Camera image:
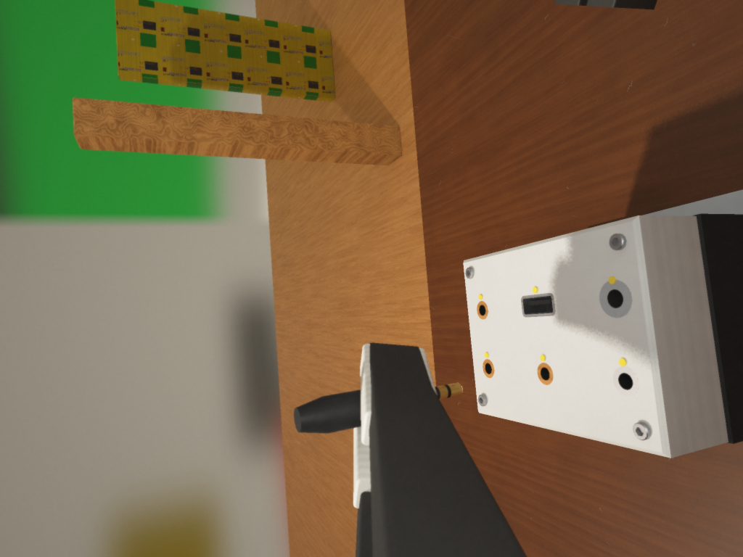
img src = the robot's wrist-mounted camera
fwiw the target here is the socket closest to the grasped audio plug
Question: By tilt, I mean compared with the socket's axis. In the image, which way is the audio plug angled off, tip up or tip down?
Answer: Tip up

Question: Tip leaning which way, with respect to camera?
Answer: Away from the camera.

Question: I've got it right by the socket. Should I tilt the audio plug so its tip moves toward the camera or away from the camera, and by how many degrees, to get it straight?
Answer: Tip toward the camera, 2°
